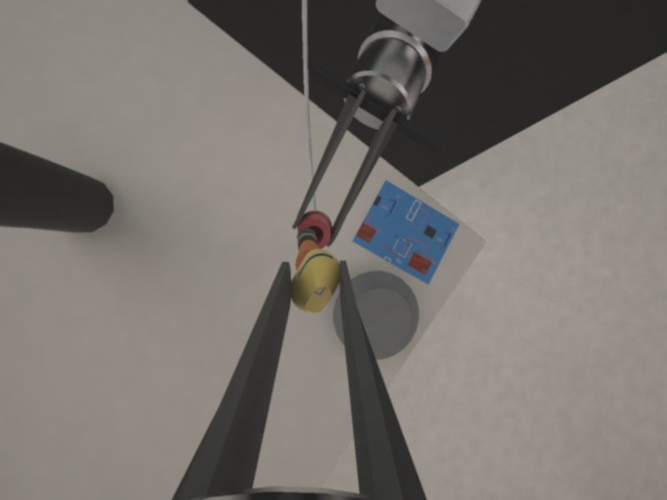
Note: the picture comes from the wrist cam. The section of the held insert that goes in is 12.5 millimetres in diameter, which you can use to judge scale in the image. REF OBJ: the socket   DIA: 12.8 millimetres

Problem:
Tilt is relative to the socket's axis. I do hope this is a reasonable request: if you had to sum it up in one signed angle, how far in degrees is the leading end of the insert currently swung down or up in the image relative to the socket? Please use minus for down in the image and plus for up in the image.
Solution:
+6°
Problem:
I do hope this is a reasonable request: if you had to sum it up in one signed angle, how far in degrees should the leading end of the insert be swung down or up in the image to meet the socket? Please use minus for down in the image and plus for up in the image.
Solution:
-6°
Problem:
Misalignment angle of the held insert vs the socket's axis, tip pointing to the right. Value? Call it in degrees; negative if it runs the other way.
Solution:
-7
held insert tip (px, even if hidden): (306, 236)
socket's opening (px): (314, 234)
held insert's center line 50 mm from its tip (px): (312, 269)
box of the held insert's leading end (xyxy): [297, 228, 315, 244]
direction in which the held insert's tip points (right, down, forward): [-0.15, -0.37, 0.92]
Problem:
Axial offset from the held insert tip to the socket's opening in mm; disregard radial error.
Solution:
Hard to tell when looking along the axis: about 0 to 11 mm. A side view would settle it.
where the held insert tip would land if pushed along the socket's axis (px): (306, 235)
